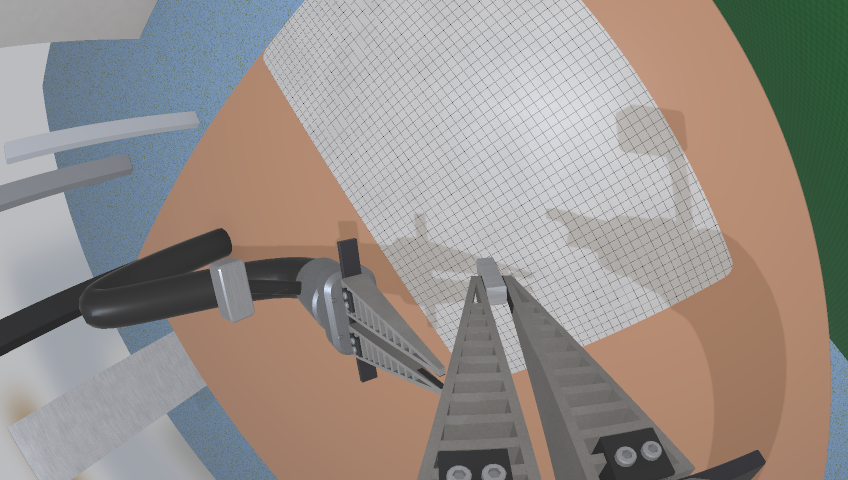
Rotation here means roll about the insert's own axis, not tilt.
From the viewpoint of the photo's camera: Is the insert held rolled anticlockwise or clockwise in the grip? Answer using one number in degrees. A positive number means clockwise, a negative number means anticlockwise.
-6

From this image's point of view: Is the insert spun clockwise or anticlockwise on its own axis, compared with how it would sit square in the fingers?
Anticlockwise
